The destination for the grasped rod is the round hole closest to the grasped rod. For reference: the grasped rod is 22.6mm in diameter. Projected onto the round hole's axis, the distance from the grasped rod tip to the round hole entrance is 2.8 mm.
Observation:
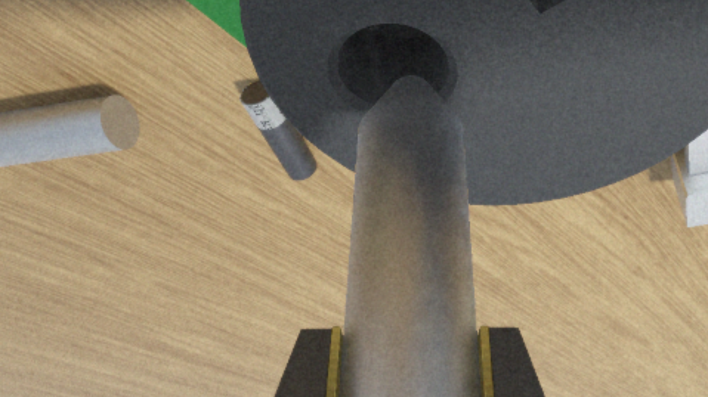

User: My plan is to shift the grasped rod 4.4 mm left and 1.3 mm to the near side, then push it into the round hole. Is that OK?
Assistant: Yes. It's already straight, so go ahead.

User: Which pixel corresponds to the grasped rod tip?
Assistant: (411, 89)

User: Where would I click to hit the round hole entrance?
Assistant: (392, 74)

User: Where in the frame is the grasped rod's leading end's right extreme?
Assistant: (429, 90)

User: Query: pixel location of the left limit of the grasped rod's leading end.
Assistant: (392, 88)

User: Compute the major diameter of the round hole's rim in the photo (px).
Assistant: 113 px

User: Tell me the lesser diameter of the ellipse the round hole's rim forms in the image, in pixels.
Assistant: 84 px

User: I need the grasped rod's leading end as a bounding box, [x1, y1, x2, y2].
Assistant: [392, 75, 429, 101]

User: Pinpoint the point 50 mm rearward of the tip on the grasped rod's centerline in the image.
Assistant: (410, 290)

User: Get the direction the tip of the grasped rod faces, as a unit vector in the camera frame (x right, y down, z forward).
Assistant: [-0.03, -0.81, 0.58]

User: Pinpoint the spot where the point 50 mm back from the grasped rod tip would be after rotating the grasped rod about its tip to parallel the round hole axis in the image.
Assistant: (401, 287)

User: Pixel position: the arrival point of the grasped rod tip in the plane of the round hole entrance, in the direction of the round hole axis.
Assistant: (411, 80)

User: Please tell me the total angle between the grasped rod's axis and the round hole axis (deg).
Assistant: 2°

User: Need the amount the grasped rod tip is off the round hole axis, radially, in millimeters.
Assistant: 4.6 mm
